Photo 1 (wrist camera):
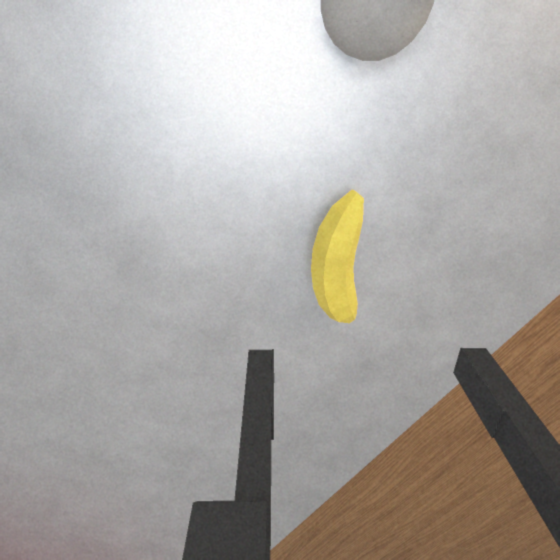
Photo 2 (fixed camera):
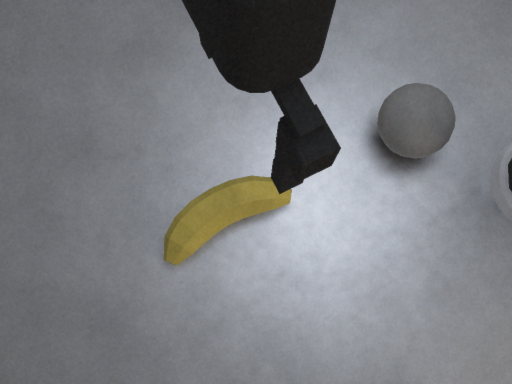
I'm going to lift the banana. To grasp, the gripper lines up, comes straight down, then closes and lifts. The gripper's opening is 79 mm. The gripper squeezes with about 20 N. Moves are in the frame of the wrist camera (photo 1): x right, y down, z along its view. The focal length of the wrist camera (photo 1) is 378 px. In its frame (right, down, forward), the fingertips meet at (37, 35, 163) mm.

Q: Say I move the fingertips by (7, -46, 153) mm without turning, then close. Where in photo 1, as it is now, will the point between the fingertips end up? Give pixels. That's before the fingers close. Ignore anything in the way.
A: (332, 266)

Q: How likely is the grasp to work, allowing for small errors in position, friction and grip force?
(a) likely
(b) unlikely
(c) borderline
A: a

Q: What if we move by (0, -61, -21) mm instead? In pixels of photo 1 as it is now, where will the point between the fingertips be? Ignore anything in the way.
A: (378, 209)

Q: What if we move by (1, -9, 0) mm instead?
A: (368, 340)

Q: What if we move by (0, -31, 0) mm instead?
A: (365, 289)

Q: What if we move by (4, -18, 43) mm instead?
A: (354, 311)
